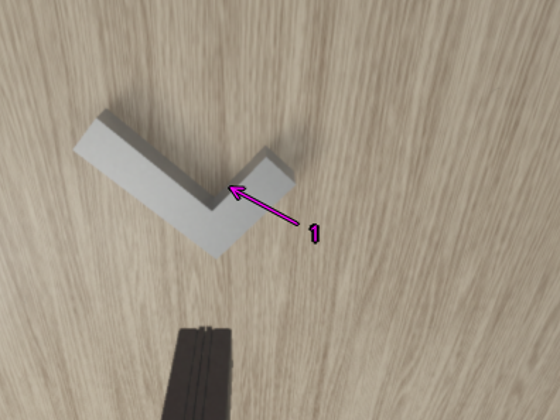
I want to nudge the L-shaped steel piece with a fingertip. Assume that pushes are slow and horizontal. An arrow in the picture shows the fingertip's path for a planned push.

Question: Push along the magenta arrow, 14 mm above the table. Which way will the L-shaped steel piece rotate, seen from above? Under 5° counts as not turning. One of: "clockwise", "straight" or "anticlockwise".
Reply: anticlockwise
